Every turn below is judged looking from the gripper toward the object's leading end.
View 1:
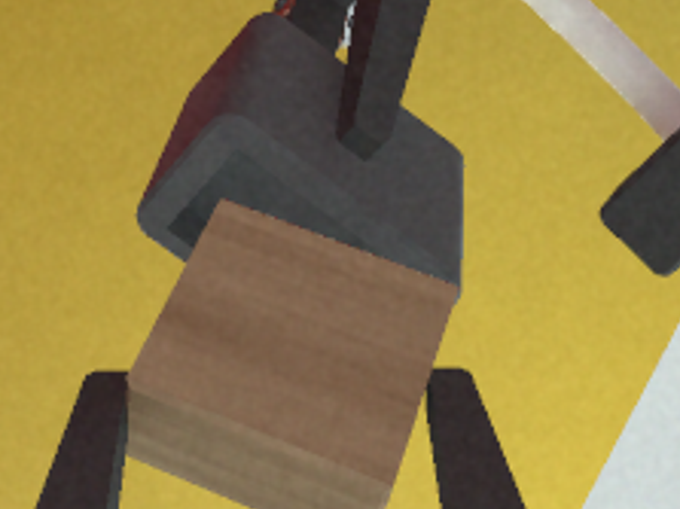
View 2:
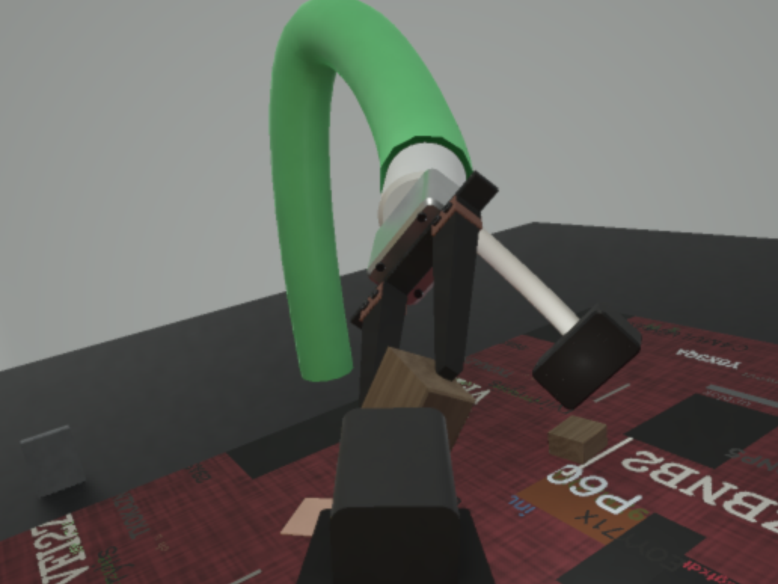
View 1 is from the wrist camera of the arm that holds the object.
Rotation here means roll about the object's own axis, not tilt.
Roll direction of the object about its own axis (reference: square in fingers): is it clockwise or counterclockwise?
Clockwise

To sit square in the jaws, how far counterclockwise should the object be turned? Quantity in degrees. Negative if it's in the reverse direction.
+7
